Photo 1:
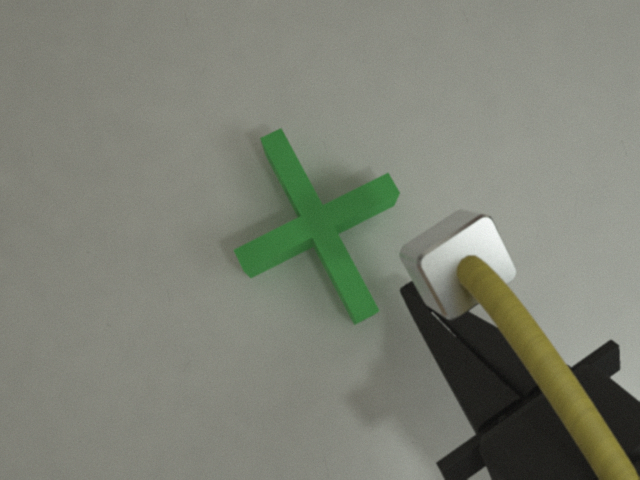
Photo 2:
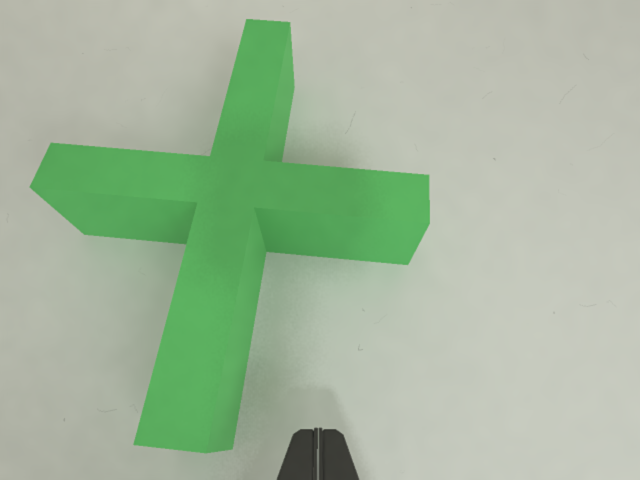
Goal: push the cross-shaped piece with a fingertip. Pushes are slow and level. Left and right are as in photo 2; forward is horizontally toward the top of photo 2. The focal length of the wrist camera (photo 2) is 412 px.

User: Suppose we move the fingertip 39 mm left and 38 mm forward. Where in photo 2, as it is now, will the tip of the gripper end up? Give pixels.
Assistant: [185, 295]

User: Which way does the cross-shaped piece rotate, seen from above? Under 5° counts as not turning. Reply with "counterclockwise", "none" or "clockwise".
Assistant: clockwise

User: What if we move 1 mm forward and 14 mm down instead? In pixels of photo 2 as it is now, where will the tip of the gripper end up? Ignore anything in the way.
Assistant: [318, 432]

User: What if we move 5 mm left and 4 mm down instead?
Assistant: [298, 436]

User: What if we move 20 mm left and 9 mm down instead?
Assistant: [245, 436]

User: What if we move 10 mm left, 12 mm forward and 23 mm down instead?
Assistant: [286, 395]

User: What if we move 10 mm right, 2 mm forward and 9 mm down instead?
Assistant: [355, 428]

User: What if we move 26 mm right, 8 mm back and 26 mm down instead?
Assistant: [404, 465]
